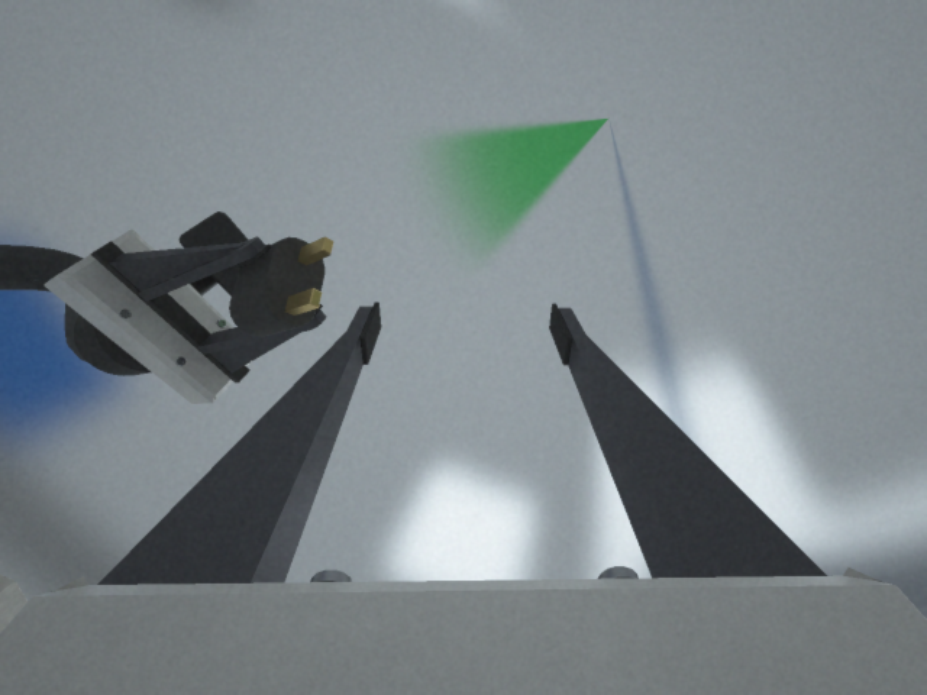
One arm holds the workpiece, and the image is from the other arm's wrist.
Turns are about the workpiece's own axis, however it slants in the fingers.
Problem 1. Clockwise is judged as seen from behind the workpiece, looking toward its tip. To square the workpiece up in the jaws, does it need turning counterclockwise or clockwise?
counterclockwise
